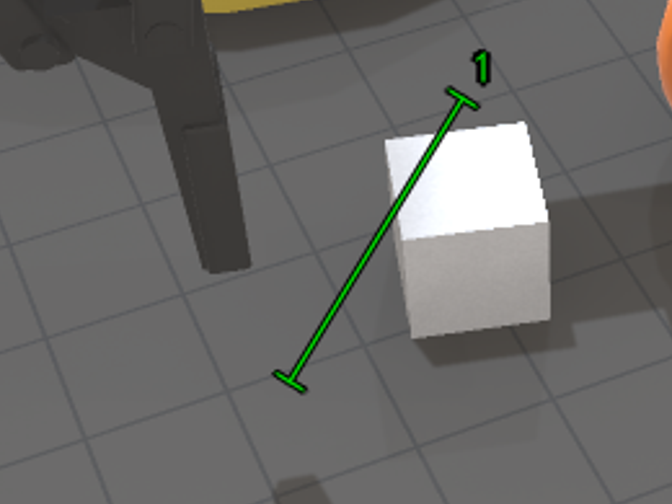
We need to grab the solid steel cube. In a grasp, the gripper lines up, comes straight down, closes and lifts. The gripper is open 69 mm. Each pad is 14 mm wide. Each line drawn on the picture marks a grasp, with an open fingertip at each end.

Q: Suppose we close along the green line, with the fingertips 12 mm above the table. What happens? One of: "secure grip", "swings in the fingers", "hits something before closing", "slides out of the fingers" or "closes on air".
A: slides out of the fingers
